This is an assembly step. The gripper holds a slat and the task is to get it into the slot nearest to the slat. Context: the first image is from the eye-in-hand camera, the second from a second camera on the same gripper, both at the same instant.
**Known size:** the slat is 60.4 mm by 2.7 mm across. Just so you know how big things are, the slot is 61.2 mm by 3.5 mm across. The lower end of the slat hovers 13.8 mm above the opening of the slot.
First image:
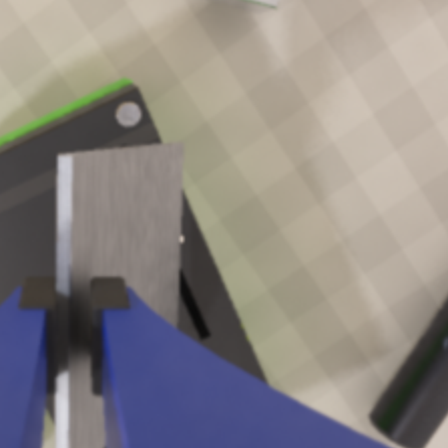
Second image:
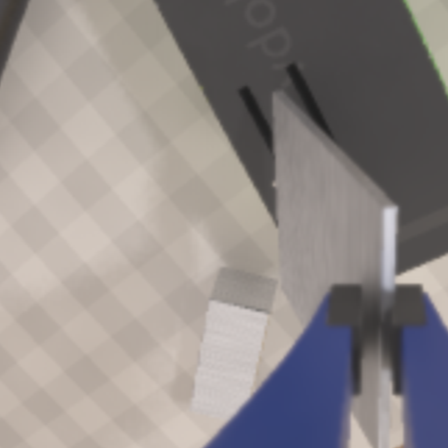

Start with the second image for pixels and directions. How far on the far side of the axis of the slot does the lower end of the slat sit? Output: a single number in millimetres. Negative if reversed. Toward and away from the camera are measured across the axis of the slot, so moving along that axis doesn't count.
0
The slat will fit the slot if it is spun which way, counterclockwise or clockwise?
counterclockwise
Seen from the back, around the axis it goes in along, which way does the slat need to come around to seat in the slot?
Counterclockwise
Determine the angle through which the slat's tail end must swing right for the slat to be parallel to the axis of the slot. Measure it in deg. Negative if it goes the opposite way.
-21.1
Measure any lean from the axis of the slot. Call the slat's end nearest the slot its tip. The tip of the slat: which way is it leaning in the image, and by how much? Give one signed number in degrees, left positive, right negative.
21.1°
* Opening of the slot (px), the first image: [164, 245]
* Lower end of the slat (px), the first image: [174, 257]
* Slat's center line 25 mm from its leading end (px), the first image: [148, 273]
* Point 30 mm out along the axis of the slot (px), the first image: [176, 273]
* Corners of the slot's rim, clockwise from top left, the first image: [113, 150], [125, 144], [211, 336], [200, 340]
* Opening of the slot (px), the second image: [290, 177]
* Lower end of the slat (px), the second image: [280, 194]
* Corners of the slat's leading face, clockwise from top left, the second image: [272, 91], [282, 90], [289, 286], [280, 287]
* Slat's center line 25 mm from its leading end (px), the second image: [306, 231]
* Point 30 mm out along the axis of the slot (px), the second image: [280, 215]
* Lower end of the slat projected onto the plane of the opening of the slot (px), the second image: [285, 178]
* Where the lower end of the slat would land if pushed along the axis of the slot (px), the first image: [169, 245]
